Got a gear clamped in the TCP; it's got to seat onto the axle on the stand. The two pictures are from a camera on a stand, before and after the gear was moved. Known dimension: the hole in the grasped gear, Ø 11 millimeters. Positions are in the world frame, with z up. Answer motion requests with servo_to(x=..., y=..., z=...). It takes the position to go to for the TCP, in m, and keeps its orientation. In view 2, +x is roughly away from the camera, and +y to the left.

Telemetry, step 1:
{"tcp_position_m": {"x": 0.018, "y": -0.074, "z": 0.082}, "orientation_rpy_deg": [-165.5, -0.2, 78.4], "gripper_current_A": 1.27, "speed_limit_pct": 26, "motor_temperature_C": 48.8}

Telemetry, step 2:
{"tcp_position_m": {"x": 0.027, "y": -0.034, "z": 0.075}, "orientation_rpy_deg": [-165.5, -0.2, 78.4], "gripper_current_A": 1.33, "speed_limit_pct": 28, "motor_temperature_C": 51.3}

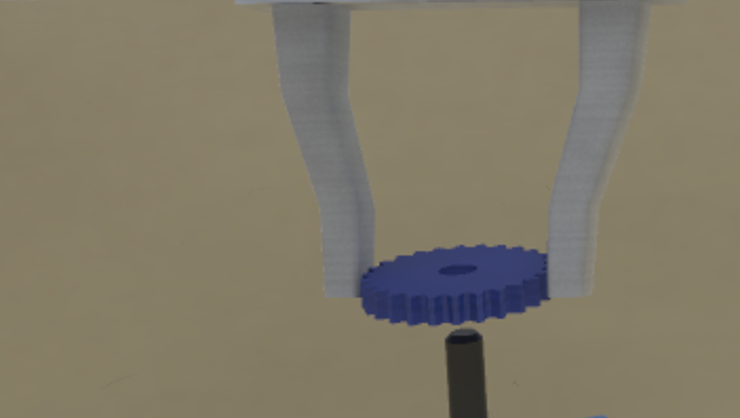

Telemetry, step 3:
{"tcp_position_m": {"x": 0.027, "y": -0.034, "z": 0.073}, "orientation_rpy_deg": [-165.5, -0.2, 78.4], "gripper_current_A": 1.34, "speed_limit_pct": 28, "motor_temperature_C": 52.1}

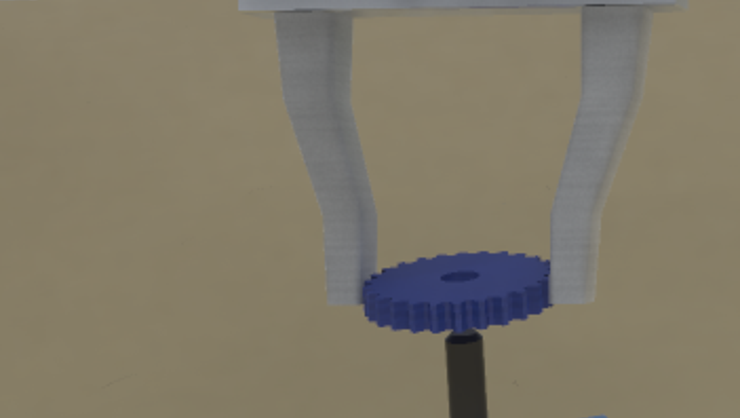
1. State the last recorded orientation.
[-165.5, -0.2, 78.4]
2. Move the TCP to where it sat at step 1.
servo_to(x=0.018, y=-0.074, z=0.082)
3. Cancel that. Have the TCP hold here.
servo_to(x=0.027, y=-0.034, z=0.073)
